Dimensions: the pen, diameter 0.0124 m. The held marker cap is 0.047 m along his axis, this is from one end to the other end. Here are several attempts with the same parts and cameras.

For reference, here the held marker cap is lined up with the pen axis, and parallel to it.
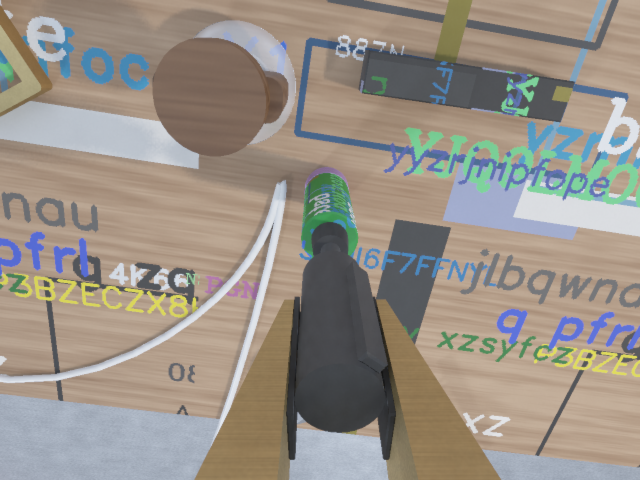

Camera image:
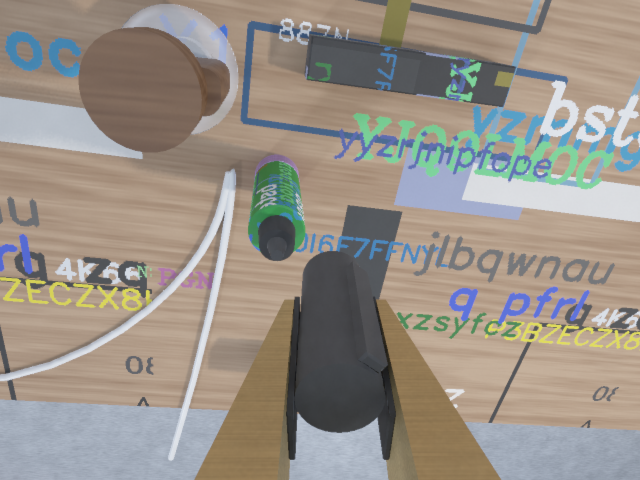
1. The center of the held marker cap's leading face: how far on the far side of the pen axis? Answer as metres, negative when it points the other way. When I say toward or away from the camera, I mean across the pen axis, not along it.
0.002
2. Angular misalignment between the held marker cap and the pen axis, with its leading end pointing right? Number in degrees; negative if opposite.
4
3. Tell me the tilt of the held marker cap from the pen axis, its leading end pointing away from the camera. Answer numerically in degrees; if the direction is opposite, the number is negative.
4
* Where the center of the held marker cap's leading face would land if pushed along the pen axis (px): (327,256)

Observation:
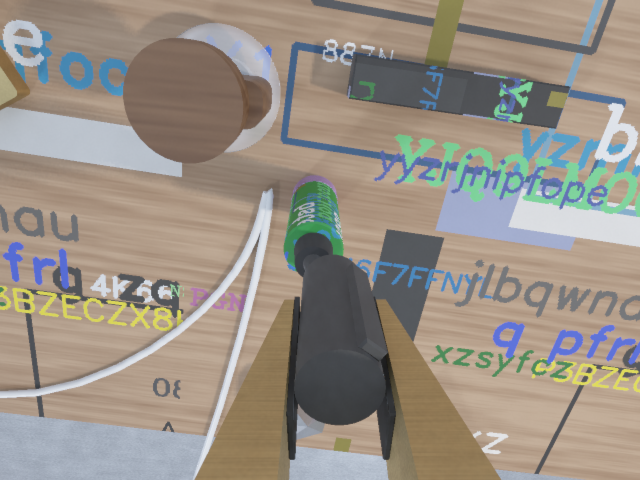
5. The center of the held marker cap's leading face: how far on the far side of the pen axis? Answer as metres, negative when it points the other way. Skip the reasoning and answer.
0.002
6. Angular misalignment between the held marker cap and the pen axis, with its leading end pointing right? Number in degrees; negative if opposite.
0
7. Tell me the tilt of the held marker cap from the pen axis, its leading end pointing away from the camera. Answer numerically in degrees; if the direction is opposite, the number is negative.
3
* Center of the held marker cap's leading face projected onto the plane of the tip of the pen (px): (332,278)

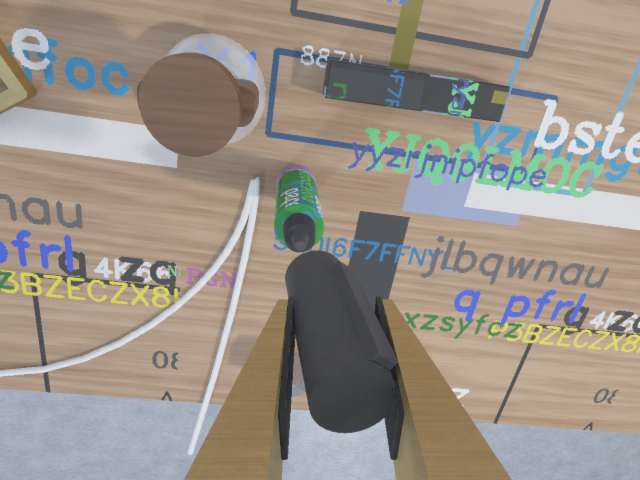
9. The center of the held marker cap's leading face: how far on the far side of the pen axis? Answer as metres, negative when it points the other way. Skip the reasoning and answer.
-0.004
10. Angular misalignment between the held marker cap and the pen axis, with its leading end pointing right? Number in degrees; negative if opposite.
-5
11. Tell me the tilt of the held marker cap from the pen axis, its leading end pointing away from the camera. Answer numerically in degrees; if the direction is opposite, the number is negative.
-1
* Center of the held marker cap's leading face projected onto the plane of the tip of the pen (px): (309,233)
